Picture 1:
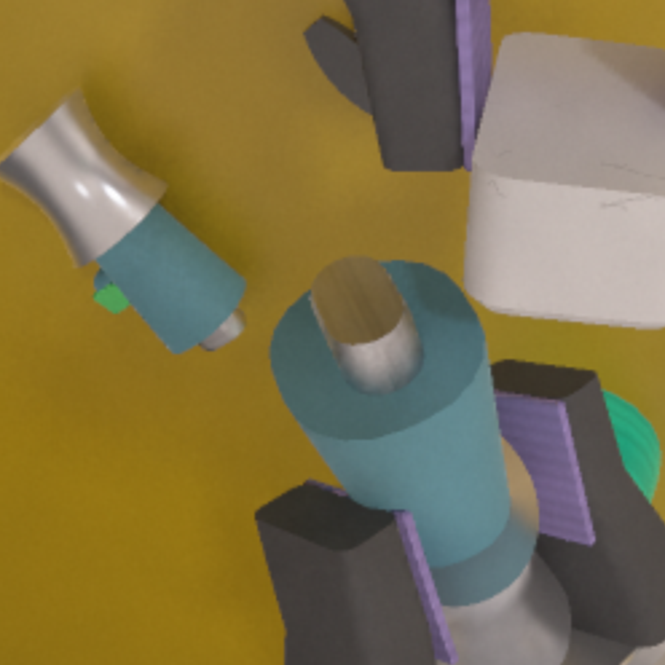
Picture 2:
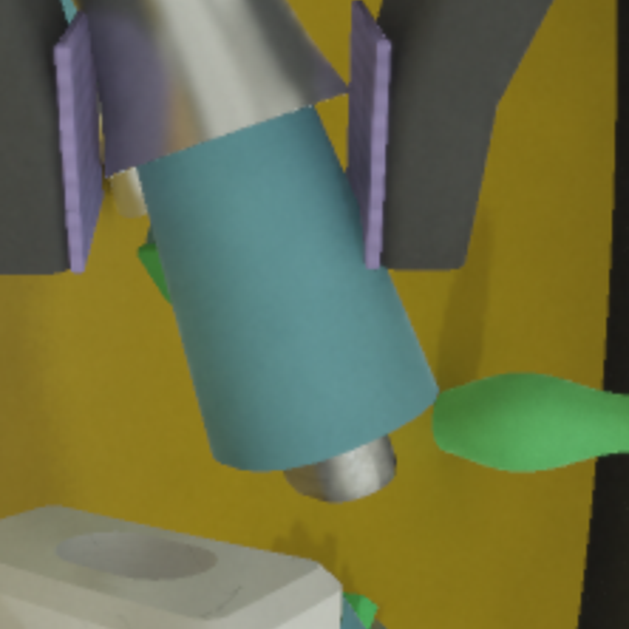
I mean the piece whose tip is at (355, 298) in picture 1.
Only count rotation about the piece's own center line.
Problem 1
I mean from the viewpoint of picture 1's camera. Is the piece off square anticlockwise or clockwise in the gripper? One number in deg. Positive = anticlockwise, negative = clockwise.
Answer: -26
